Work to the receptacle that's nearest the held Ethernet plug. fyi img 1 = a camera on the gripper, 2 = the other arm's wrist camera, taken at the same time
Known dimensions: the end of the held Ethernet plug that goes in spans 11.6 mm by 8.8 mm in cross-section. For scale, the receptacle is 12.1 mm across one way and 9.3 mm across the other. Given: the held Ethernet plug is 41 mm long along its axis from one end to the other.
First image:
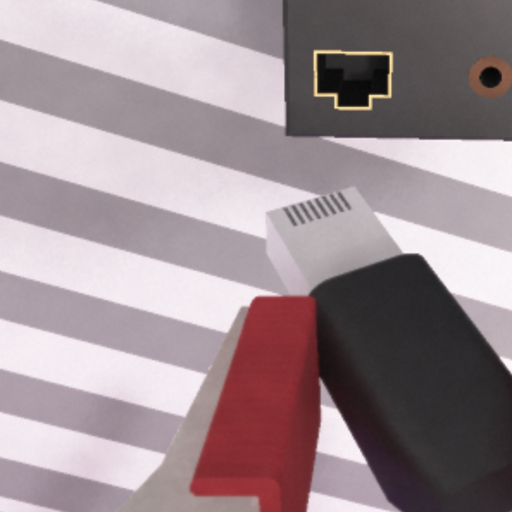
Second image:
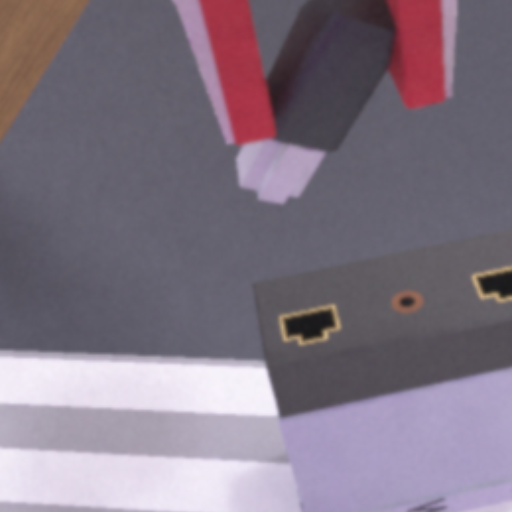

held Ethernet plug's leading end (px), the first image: (310, 218)
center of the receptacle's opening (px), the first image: (352, 74)
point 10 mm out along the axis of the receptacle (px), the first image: (348, 93)
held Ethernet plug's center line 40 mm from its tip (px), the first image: (483, 485)
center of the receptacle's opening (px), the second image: (309, 322)
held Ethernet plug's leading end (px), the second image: (267, 179)
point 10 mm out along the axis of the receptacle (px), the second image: (302, 291)
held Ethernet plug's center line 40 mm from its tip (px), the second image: (359, 11)
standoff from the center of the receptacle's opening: 4.39 cm
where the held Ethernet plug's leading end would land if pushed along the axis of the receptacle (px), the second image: (303, 340)
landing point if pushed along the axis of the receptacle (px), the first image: (340, 102)
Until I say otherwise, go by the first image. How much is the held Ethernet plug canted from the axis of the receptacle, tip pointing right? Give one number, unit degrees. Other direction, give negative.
-32
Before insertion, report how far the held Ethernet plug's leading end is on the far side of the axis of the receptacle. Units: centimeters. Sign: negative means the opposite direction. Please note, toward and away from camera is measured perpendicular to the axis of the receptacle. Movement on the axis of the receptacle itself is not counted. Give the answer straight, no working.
+0.54
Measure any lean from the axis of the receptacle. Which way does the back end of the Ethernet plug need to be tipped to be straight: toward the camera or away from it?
The back end needs to be tipped toward the camera.
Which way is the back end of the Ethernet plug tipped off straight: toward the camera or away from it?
The back end is tipped away from the camera.
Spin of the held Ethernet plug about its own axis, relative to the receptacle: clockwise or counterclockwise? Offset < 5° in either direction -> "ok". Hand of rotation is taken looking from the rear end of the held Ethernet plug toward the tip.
ok
